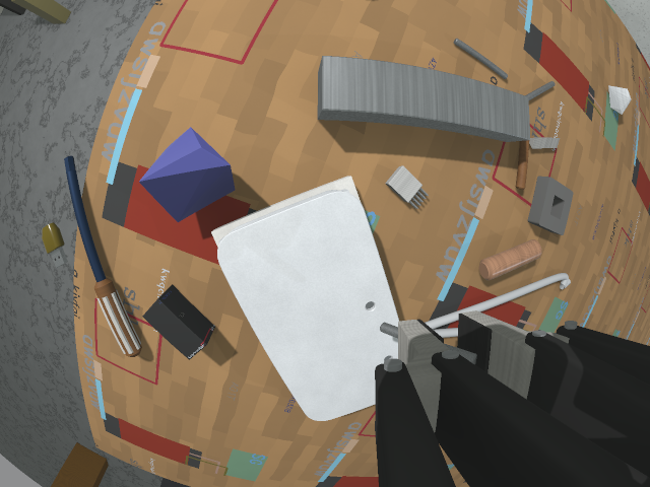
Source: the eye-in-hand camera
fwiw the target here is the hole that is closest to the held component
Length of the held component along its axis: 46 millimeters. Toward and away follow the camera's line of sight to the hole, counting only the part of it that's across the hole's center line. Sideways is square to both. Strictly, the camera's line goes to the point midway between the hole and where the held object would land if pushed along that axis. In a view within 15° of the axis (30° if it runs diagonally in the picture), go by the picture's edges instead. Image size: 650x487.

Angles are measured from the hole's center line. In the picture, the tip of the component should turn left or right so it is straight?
right

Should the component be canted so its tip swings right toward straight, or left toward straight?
Right
